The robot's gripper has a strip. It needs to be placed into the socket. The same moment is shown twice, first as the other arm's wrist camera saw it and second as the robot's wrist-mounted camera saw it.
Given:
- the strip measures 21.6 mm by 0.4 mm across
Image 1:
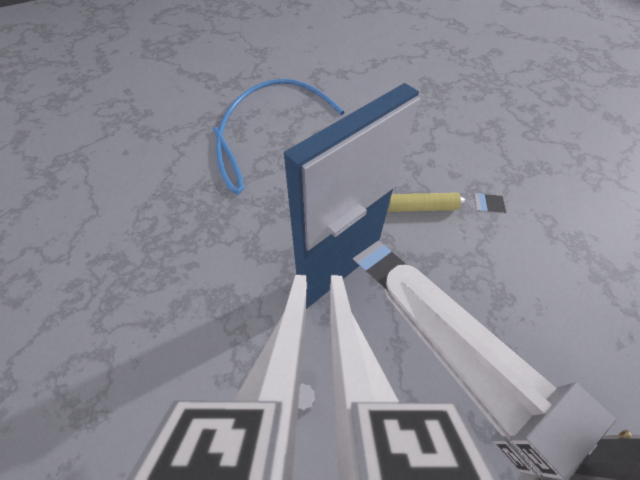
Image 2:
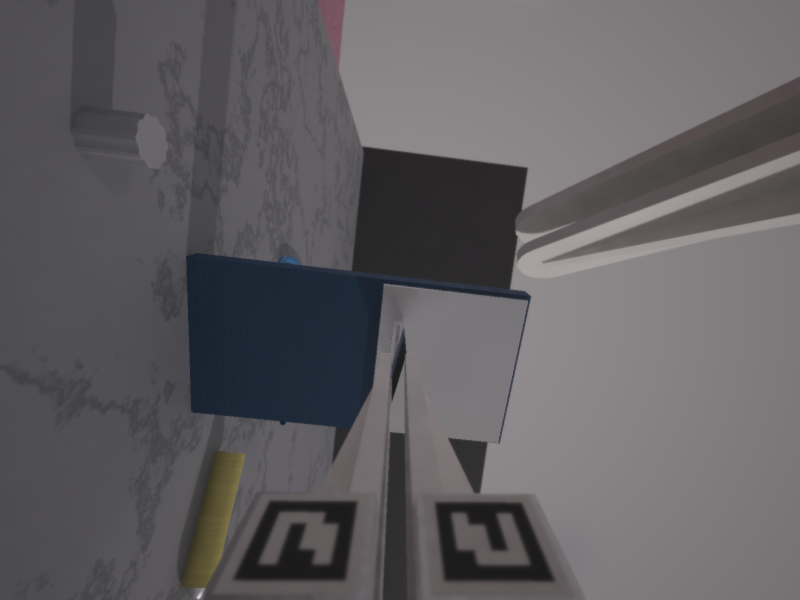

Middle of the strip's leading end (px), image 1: (366, 249)
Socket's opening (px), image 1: (351, 223)
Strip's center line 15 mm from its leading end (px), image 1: (385, 266)
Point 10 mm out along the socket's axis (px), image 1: (363, 234)
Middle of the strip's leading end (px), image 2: (397, 350)
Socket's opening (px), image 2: (395, 347)
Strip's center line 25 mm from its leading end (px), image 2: (397, 378)
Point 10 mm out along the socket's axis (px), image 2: (395, 356)
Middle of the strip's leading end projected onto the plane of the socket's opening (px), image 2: (397, 335)
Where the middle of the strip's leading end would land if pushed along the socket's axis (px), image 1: (343, 229)
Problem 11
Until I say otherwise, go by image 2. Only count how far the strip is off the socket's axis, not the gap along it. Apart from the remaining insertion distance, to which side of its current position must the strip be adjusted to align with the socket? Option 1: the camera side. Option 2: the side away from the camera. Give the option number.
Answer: 2
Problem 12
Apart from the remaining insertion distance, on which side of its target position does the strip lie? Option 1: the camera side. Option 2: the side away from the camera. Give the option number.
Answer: 1
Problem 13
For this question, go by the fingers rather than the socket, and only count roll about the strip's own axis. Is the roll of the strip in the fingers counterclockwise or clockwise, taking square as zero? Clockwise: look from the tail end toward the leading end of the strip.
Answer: Clockwise
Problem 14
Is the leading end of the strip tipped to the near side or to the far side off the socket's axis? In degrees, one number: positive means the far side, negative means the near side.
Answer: 0
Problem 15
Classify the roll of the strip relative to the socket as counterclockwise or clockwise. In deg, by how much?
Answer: Clockwise, 9 deg
